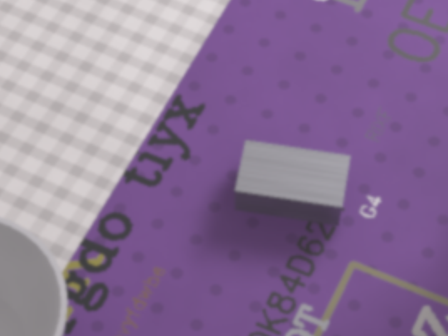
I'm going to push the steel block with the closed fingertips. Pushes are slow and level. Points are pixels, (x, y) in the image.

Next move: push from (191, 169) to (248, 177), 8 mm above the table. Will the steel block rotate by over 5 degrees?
No
